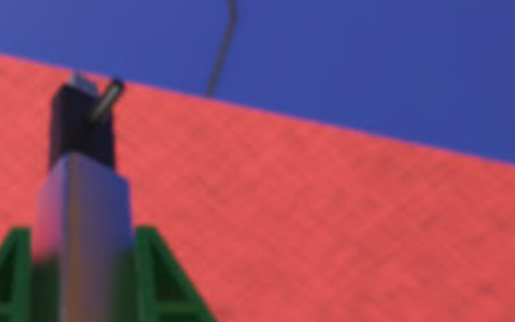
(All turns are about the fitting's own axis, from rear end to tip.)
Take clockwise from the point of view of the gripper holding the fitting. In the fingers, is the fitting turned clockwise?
yes

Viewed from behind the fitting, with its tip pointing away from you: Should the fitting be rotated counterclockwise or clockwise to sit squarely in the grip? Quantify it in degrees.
counterclockwise, 31.3°
